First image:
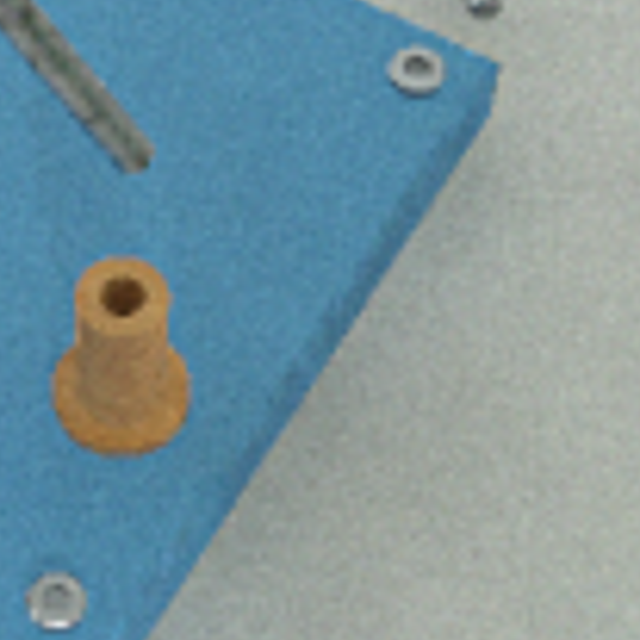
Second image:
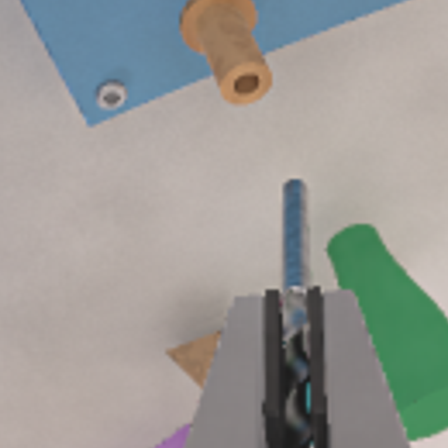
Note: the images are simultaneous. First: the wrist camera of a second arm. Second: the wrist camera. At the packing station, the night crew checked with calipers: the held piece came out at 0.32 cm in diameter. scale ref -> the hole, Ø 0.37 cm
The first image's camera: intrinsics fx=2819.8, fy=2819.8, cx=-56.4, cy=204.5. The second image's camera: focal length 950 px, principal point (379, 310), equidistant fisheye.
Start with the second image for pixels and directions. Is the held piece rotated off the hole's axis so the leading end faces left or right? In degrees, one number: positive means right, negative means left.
11

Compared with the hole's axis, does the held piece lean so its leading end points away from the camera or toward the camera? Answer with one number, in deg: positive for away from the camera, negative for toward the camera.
24

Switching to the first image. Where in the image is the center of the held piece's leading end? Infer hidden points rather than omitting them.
(136, 158)

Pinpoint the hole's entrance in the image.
(122, 296)

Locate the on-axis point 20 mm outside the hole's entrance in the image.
(124, 150)

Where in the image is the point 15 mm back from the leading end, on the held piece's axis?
(40, 44)

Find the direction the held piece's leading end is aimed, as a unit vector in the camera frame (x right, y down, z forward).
[0.48, 0.51, 0.71]

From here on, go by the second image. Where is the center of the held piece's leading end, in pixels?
(294, 189)

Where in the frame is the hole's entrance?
(246, 84)

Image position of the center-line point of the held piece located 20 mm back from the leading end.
(296, 279)

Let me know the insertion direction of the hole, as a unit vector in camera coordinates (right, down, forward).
[-0.37, -0.77, 0.52]

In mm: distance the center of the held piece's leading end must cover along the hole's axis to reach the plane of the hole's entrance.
19.5 mm

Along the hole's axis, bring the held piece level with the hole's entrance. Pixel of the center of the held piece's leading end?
(249, 88)

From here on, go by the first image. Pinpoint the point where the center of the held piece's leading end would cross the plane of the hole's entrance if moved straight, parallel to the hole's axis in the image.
(133, 300)
